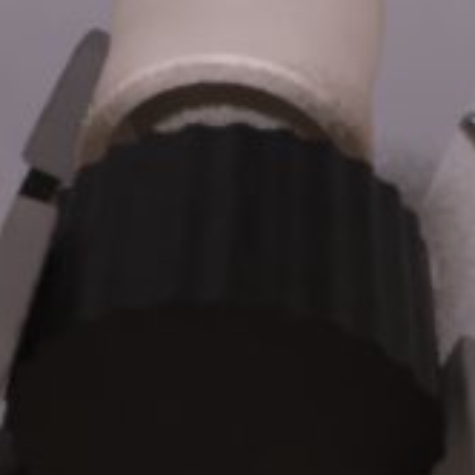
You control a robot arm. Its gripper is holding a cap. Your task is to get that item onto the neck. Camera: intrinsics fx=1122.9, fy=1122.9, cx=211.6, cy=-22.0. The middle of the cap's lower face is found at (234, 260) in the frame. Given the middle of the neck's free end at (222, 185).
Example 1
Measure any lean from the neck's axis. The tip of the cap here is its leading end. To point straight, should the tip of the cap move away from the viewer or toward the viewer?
away
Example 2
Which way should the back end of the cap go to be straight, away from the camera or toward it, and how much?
Toward the camera, 8 degrees.
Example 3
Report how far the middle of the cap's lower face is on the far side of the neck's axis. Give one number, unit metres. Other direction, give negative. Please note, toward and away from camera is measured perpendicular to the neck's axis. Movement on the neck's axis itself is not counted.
0.000
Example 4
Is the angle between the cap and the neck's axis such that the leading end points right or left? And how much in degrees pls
3° left
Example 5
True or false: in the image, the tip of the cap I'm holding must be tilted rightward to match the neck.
True
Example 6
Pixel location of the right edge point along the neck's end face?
(366, 207)
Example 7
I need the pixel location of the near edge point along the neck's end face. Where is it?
(239, 64)
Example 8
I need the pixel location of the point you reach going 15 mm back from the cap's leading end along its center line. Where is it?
(226, 374)
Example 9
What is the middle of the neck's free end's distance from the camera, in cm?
14.4 cm
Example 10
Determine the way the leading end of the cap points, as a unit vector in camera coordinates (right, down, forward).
[0.07, -0.59, 0.80]
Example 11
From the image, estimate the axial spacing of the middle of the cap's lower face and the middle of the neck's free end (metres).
0.014
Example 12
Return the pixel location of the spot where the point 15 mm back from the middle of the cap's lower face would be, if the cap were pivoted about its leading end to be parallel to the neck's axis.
(221, 360)
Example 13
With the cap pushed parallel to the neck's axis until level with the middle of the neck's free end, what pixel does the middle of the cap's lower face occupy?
(243, 187)
